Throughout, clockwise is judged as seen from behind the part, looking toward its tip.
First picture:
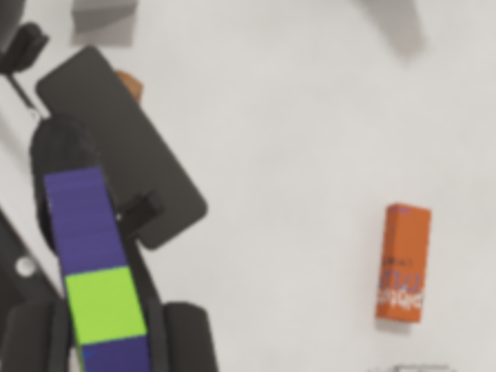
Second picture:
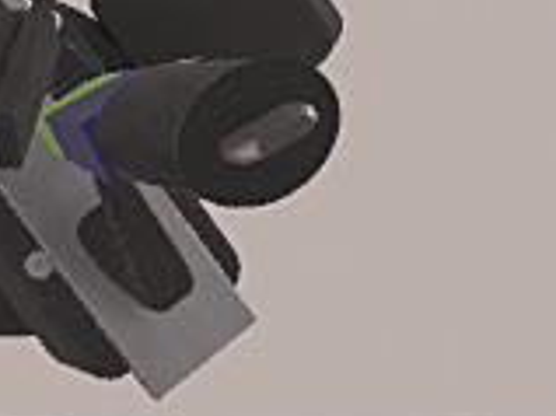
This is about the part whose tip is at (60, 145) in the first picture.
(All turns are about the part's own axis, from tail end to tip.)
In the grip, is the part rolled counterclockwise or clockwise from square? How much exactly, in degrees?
Counterclockwise, 6.6°
